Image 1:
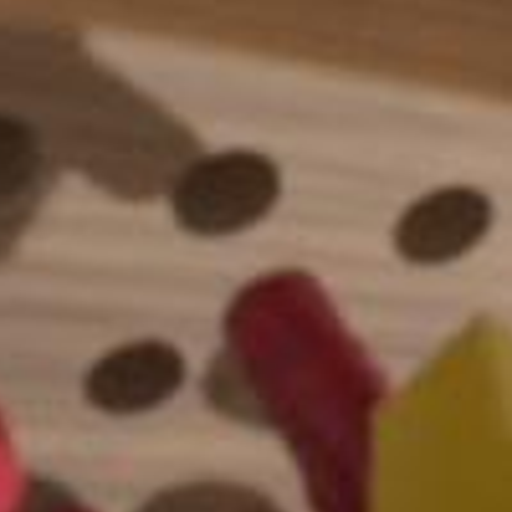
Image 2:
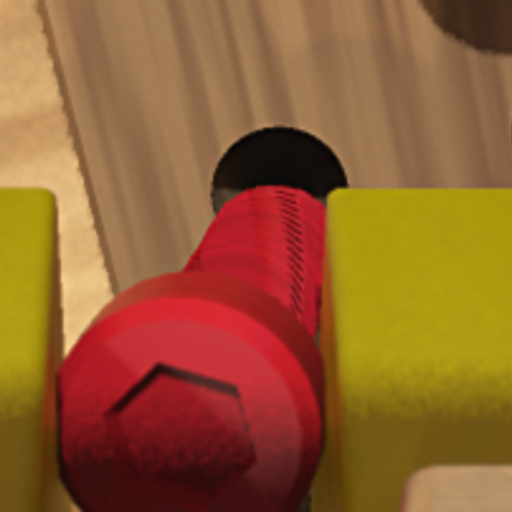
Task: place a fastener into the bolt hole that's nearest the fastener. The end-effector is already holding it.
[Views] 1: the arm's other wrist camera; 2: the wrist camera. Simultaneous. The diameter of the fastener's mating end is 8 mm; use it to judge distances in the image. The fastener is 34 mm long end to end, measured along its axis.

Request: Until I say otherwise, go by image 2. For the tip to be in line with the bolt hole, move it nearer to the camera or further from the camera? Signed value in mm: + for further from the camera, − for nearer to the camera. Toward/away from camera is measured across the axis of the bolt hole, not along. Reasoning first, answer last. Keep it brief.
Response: Image 2: tip at (275, 250), bolt hole at (279, 194)
Image 1: tip at (271, 308), bolt hole at (226, 194)
Let g be the gap along the axis, d the offset away from image 2's camera, and s the offset to the right in image 2
s ≈ 0.2 mm
In image 2 it looks 3.2 mm out along the axis: 0.28 g + 0.96 d = 3.2
In image 1 it looks 8.4 mm out along the axis: 0.69 g - 0.63 d + 0.35 s = 8.4
Solving: g = 11.9 mm, d = -0.1 mm
Answer: 0.1
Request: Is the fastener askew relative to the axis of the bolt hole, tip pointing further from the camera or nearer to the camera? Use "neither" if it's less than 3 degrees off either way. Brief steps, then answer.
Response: Tip at (275, 250)
30 mm back along its center line: (194, 409)
If it were straight, that would be at (246, 445)
The difference has a component of 26.6 px nearer to the camera
At about 20.34 px/mm, that's 26.6 / 20.34 = 1.3 mm
Its rear end leans asin(1.3 / 30) = 2° that way, so its tip points further from the camera
Answer: neither
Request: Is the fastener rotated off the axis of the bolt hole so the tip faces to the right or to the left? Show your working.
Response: Tip at (275, 250)
30 mm back along its center line: (194, 409)
If it were straight, that would be at (246, 445)
The difference has a component of 56.7 px to the left
At about 21.78 px/mm, that's 56.7 / 21.78 = 2.6 mm
Its rear end leans asin(2.6 / 30) = 5° that way, so its tip points to the right
Answer: right
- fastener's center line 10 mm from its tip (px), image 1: (328, 405)
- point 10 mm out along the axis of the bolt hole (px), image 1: (264, 286)
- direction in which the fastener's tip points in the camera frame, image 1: [-0.43, -0.75, 0.50]
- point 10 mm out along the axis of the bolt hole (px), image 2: (272, 241)
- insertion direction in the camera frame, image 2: [0.07, -0.39, 0.92]
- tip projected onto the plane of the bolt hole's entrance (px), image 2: (283, 193)
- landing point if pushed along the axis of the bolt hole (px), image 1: (224, 196)
